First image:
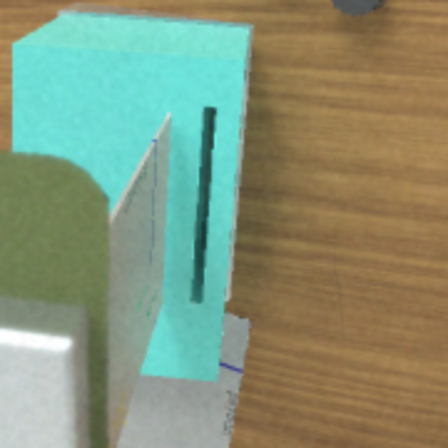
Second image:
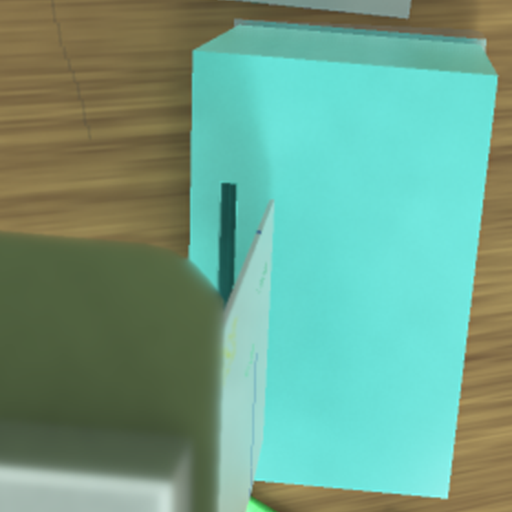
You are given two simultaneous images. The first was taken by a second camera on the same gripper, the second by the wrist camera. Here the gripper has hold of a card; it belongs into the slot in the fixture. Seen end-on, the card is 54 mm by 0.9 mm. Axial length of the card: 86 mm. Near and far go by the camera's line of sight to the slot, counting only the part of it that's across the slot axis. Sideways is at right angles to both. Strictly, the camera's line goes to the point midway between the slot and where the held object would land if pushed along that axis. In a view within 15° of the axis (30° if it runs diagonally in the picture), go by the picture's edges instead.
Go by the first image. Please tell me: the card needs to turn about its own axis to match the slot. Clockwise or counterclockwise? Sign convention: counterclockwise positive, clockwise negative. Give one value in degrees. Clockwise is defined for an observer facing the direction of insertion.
0
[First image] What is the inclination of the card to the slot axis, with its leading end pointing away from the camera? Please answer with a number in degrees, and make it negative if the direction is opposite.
-1
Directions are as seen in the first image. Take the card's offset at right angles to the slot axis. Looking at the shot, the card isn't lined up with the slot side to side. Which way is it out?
Left
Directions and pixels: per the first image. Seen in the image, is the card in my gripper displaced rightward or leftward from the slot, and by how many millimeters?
Leftward, 9 mm
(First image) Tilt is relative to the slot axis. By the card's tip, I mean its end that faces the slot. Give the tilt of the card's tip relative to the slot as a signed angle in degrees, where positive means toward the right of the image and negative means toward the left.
+2°
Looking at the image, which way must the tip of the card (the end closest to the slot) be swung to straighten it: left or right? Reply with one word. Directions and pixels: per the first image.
left
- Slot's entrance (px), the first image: (202, 211)
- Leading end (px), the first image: (165, 212)
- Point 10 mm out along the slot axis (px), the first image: (199, 226)
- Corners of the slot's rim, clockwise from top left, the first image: (203, 107), (216, 108), (202, 304), (190, 303)
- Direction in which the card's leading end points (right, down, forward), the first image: [0.09, -0.32, 0.94]
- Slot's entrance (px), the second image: (225, 311)
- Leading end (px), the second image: (266, 323)
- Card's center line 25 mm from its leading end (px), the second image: (251, 377)
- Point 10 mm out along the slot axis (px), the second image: (215, 330)
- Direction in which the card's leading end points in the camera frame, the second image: [0.01, -0.30, 0.95]
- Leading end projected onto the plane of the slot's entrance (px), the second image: (269, 316)
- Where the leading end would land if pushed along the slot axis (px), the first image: (166, 207)
